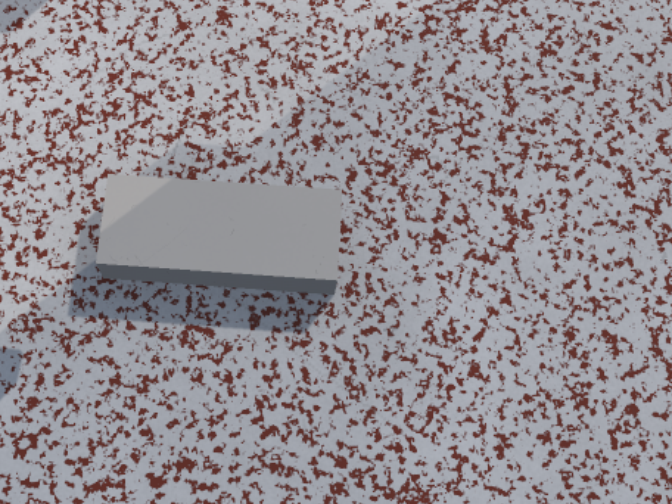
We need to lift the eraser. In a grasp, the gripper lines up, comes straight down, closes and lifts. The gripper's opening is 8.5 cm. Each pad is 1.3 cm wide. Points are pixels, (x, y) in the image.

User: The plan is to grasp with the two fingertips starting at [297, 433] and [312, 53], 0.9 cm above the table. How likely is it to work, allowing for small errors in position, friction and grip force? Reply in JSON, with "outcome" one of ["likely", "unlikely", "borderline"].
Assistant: {"outcome": "borderline"}
